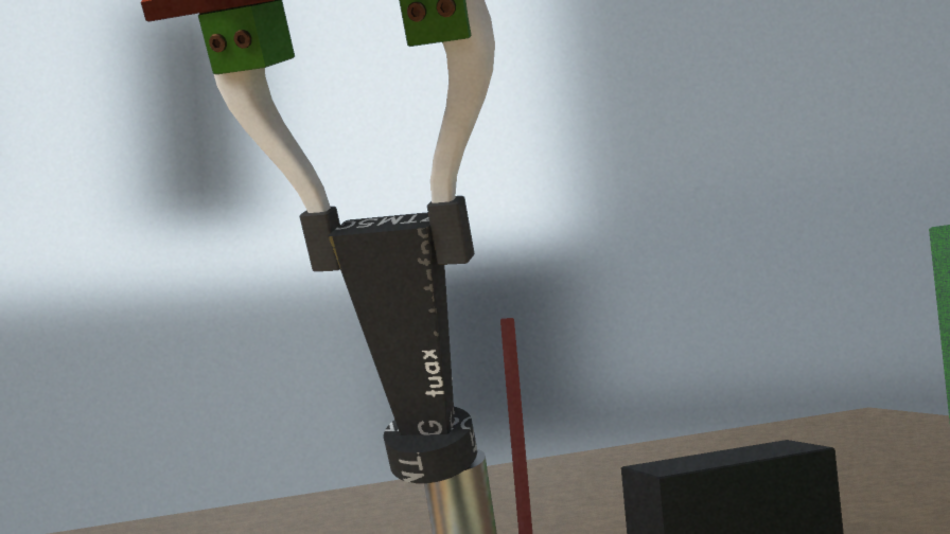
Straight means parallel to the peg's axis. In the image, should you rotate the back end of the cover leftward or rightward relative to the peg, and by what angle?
Rightward, 2.1°
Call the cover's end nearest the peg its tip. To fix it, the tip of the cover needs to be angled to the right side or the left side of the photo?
It needs to be angled to the left side.
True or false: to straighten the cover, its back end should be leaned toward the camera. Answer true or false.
false
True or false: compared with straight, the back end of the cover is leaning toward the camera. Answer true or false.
true
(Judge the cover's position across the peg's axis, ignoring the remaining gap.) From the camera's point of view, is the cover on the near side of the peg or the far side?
The near side.
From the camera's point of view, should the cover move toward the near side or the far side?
Toward the far side.
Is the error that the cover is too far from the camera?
No
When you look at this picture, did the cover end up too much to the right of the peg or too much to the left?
left
